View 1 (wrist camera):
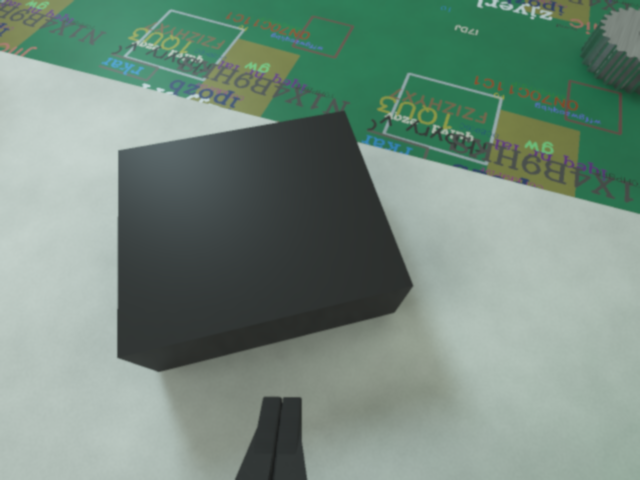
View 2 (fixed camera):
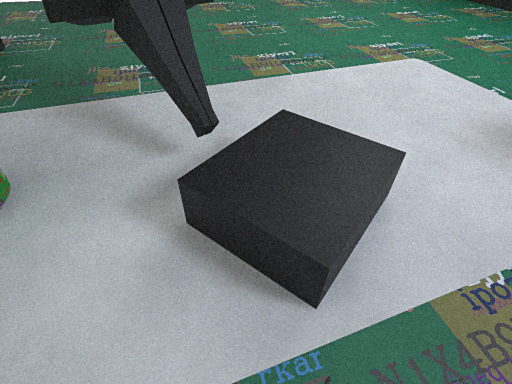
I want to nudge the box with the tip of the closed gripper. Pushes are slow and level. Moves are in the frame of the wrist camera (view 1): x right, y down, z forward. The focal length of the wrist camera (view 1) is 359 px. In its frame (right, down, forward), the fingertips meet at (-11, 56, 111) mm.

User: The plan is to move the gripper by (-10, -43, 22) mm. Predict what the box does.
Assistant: It slides along with almost no turn.
